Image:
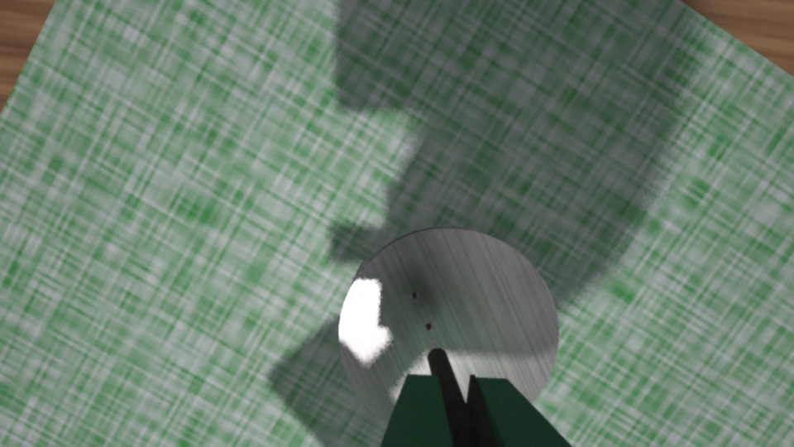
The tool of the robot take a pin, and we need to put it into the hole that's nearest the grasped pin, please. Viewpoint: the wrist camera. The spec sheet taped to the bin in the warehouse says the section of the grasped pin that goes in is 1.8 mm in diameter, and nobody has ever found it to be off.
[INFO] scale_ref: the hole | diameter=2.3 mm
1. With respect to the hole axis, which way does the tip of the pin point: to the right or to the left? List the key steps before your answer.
Tip at [430, 337]
30 mm back along its center line: [446, 385]
If it were straight, that would be at [442, 386]
The difference has a component of 3.7 px to the right
At about 3.6 px/mm, that's 3.7 / 3.6 = 1.0 mm
Its tail end leans asin(1.0 / 30) = 2° that way, so its tip points to the left
So: left

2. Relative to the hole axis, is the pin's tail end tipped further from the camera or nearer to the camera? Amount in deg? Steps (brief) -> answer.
If it were straight, the pin would be seen about 26° from end-on
It's seen about 25° from end-on
Its tail end leans 26 - 25 = 1° nearer to the camera, so its tip points further from the camera
So: nearer, 1 degree

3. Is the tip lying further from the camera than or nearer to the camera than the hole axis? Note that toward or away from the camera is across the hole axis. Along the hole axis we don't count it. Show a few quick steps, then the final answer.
Tip at [430, 337], hole at [428, 326]
Gap along the axis ≈ 4.9 mm
Pushed straight in, it lands at [429, 331]
Its miss has a component of 5.5 px further from the camera
Scale that way ≈ 2.47 px/mm
Offset = 5.5 / 2.47 = 2.2 mm
So: further

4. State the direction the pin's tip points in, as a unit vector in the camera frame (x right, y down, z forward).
[-0.03, -0.07, 1.00]
